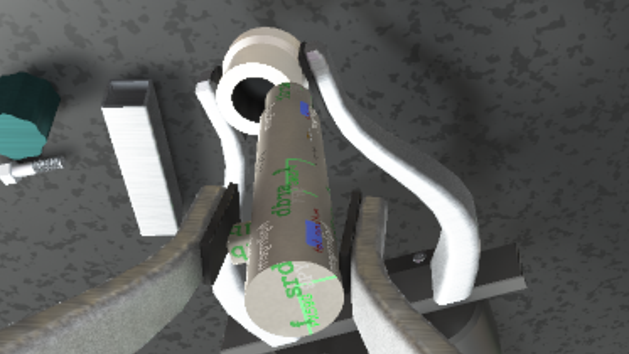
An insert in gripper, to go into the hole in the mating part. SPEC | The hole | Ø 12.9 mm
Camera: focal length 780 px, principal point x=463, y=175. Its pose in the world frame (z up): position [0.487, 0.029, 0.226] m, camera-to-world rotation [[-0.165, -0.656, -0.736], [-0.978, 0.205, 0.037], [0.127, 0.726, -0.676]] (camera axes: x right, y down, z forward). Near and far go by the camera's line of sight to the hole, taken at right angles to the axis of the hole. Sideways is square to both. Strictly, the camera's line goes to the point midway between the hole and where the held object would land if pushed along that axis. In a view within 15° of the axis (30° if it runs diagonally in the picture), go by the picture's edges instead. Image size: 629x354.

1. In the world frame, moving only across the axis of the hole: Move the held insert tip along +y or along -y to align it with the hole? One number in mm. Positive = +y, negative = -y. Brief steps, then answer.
Move right ≈ -7.5 mm, along [-0.53, -0.83, 0.16]
Move farther from the camera ≈ 5.8 mm, along [-0.79, 0.56, 0.24]
y: -7.5 × -0.83 + 5.8 × 0.56 = 9.5 mm
Final answer: +9.5
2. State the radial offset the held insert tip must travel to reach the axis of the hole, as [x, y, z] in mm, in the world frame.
[-0.6, 9.5, 0.2]
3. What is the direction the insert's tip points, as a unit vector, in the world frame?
[-0.25, 0.12, -0.96]
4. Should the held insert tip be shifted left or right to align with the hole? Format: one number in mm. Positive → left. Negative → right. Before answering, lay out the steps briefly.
Tip at x=289, y=102, hole at x=257, y=100
Gap along the axis ≈ 7.2 mm
Pushed straight in, it lands at x=292, y=90
Its miss has a component of 30.7 px right
Scale that way ≈ 4.08 px/mm
Offset = 30.7 / 4.08 = 7.5 mm
Final answer: +7.5
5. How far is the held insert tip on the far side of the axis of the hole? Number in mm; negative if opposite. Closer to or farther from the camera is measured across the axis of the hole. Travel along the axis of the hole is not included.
-5.8
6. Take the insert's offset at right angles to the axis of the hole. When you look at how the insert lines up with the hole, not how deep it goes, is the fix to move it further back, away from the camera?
Yes
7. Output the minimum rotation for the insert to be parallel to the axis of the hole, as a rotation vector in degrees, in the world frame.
[-7, 2, 2]
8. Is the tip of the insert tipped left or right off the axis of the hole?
left
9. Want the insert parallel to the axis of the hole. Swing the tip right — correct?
yes
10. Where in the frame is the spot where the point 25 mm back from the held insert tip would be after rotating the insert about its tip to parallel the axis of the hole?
x=275, y=150
